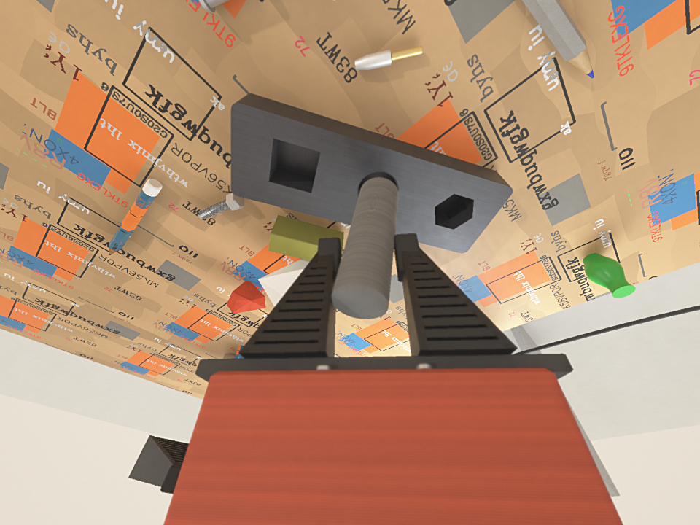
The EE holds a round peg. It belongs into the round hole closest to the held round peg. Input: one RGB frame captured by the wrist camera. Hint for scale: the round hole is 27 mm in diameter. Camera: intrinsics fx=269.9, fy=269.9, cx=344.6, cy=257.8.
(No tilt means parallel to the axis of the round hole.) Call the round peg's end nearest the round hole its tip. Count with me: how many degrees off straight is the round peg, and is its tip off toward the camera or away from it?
3 degrees, toward the camera.
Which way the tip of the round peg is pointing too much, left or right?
It points too much to the right.
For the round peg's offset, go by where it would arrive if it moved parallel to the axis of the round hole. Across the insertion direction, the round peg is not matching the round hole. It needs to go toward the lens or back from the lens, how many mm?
Back from the lens, 6.0 mm.
